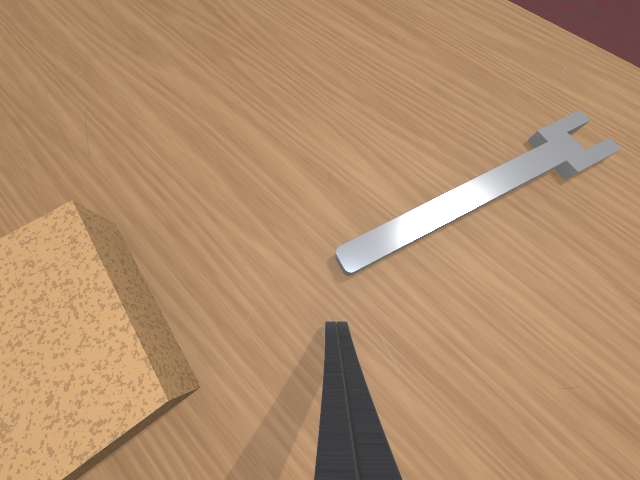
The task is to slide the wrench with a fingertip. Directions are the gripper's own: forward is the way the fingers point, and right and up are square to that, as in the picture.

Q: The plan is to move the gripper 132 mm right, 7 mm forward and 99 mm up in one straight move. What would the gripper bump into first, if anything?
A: Nothing

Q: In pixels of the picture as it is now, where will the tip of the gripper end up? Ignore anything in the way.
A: (631, 116)
